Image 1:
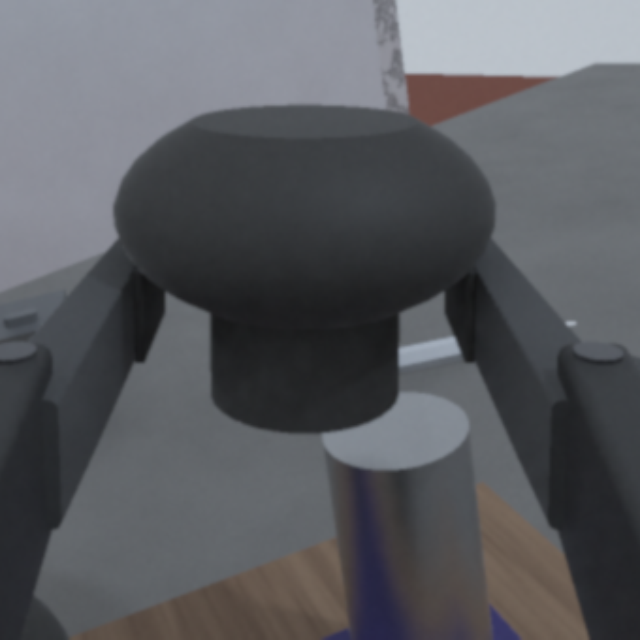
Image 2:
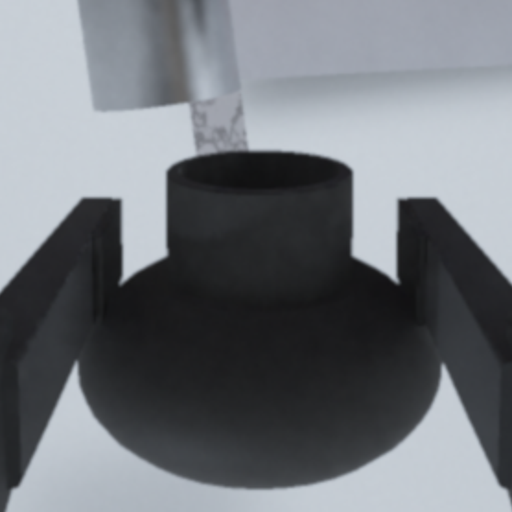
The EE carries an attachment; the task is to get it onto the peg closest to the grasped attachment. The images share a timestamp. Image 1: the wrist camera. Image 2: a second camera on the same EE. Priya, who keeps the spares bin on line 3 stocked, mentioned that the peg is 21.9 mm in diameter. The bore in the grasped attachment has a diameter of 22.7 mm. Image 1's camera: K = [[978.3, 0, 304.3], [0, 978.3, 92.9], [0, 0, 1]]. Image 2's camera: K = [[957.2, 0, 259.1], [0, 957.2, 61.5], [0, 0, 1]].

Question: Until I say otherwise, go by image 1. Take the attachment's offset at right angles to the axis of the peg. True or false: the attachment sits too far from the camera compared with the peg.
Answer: False

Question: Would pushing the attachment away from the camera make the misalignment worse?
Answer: No

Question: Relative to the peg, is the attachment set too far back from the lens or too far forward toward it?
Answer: Too far forward toward the lens, 6 mm.

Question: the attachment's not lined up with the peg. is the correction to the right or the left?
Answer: to the right

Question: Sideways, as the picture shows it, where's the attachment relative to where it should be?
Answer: Too far left

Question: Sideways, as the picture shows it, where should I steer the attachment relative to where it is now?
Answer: Further right

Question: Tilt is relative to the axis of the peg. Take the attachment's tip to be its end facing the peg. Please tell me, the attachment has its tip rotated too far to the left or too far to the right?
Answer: Too far to the left.

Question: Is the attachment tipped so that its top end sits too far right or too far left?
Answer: right

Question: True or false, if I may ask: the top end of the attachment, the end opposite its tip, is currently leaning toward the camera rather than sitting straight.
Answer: False
